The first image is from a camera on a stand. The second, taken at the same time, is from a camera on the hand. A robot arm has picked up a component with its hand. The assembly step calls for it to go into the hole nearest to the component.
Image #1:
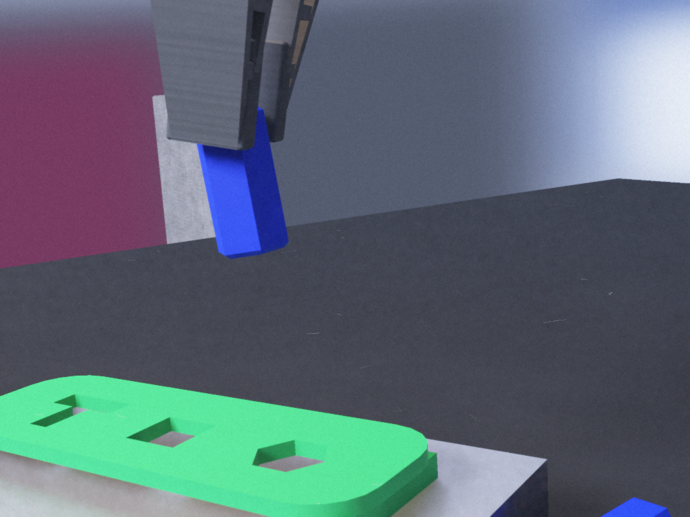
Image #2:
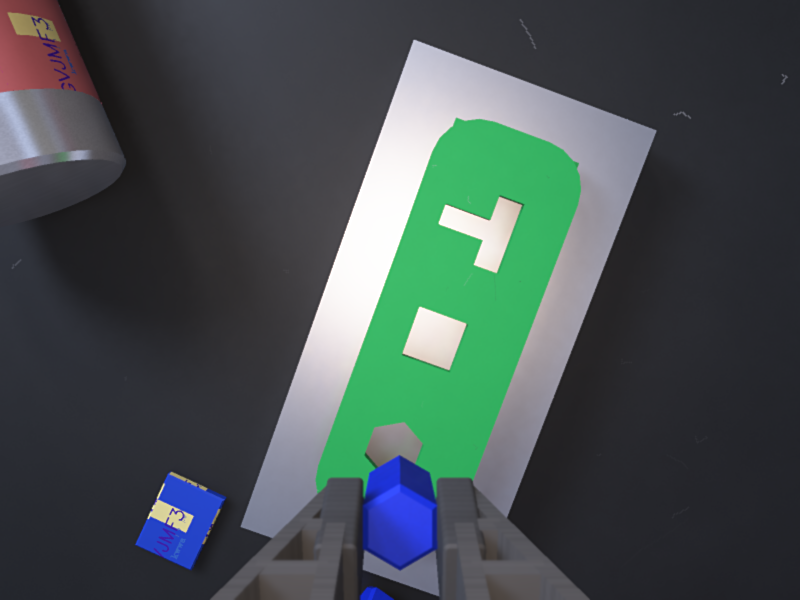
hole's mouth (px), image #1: [290, 455]
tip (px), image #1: [254, 251]
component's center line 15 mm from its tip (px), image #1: [241, 187]
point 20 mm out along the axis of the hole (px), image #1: [283, 374]
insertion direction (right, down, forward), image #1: [0.06, 0.98, 0.19]
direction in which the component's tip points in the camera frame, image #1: [0.18, 0.97, 0.16]
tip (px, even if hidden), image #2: [399, 489]
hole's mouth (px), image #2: [394, 450]
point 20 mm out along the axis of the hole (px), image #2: [393, 471]
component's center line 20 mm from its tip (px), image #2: [399, 511]
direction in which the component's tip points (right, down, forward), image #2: [0.00, 0.04, 1.00]
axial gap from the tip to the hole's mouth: 48.8 mm
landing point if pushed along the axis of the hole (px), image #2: [399, 434]
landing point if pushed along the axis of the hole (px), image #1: [271, 451]

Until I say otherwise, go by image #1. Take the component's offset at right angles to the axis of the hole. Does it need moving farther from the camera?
No.

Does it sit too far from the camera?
Yes.

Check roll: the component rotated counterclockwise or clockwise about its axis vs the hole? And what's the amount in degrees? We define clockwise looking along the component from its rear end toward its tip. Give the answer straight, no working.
20.0° counterclockwise

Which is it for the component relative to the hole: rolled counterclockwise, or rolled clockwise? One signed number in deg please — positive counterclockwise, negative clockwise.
20.0

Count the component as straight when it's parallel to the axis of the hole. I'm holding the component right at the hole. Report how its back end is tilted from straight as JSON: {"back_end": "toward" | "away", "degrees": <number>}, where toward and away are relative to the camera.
{"back_end": "away", "degrees": 2.3}

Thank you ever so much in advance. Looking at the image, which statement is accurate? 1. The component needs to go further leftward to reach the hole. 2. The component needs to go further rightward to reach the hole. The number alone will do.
2
